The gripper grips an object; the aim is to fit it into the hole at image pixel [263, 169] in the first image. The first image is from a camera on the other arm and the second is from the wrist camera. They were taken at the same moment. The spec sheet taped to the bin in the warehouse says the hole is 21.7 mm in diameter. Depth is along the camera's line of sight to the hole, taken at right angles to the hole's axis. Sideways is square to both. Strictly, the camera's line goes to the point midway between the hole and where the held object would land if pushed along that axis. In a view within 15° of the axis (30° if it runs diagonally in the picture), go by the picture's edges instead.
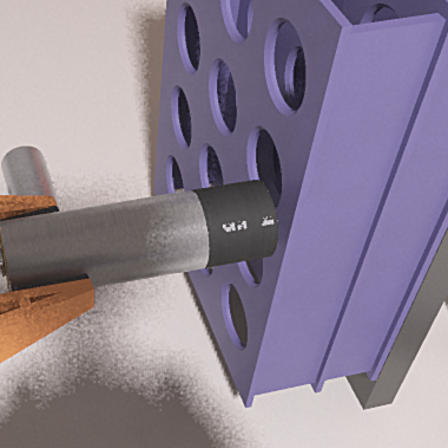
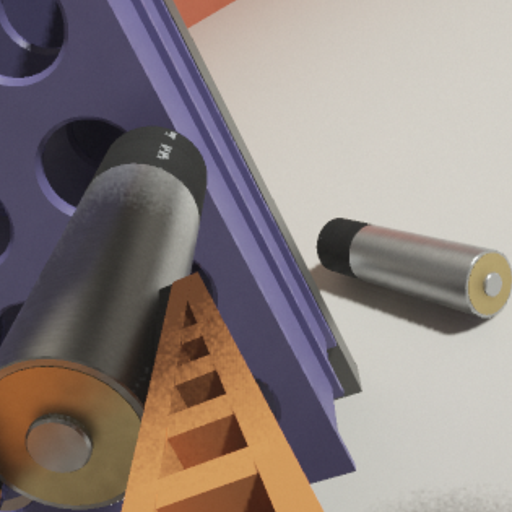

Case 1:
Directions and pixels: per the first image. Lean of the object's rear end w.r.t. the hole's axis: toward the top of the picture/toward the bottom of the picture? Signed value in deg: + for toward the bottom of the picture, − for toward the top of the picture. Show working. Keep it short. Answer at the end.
Tip at (263, 217)
50 mm back along its center line: (80, 249)
If it were straight, that would be at (81, 250)
The difference has a component of 1.7 px toward the top of the picture
At about 3.87 px/mm, that's 1.7 / 3.87 = 0.4 mm
Its rear end leans asin(0.4 / 50) = 0° that way
=> 0

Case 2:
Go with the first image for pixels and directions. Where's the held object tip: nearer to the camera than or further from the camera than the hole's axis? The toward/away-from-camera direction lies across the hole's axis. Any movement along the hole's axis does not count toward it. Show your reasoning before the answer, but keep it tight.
The first image: tip at (263, 217), hole at (263, 169)
The second image: tip at (154, 175), hole at (90, 170)
Let g be the gap along the axis, d the offset away from the first image's camera, and s the offset downward in the first image
s ≈ 13.0 mm
In the first image it looks 2.1 mm out along the axis: 0.93 g + 0.37 d - 0.01 s = 2.1
In the second image it looks -5.2 mm out along the axis: 0.45 g + 0.87 d - 0.19 s = -5.2
Solving: g = 4.6 mm, d = -5.5 mm
=> Nearer

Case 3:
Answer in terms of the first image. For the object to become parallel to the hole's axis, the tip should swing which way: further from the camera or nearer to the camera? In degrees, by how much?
Further, 1°
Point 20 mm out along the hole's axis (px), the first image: (194, 180)
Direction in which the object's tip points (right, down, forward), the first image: [0.98, -0.16, 0.13]
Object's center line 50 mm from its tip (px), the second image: (100, 327)
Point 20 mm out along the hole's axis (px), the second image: (66, 214)
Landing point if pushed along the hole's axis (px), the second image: (157, 165)
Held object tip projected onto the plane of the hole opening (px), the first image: (279, 215)
